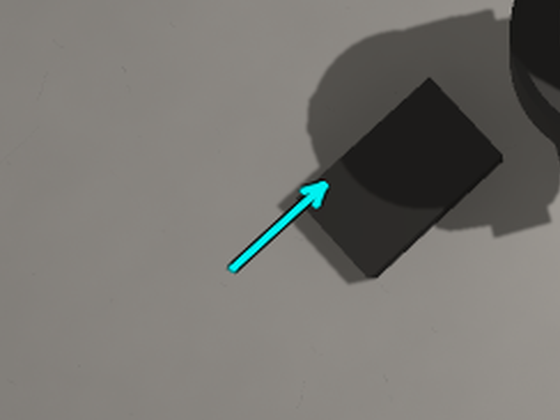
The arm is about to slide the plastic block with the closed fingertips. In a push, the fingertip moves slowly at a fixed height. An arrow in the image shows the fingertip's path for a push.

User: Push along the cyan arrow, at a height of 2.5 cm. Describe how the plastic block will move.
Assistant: It slides, and turns clockwise by about 15° (seen from above).
